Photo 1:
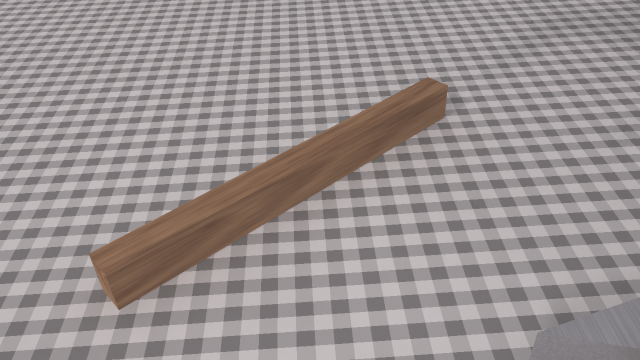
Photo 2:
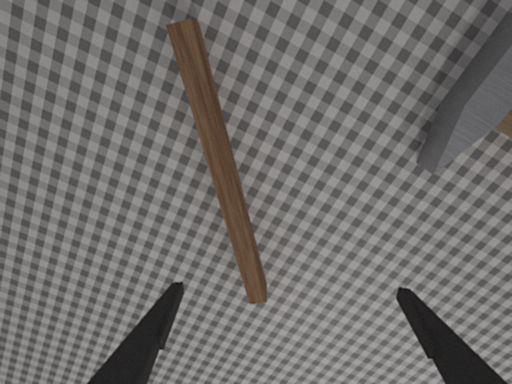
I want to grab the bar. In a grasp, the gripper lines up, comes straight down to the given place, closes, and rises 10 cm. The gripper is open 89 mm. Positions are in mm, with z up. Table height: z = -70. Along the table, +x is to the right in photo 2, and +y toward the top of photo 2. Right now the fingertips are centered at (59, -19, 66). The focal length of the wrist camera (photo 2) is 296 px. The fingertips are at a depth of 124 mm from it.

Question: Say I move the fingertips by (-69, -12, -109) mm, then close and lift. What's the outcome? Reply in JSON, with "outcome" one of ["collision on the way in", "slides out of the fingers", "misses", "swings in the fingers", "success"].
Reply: {"outcome": "misses"}

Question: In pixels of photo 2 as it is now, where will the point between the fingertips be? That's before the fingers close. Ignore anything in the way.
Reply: (191, 200)

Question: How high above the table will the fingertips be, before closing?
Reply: 27 mm

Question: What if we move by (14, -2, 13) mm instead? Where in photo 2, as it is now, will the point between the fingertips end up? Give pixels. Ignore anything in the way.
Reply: (327, 317)

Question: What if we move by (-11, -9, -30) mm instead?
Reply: (264, 261)

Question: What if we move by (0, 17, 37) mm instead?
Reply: (300, 335)
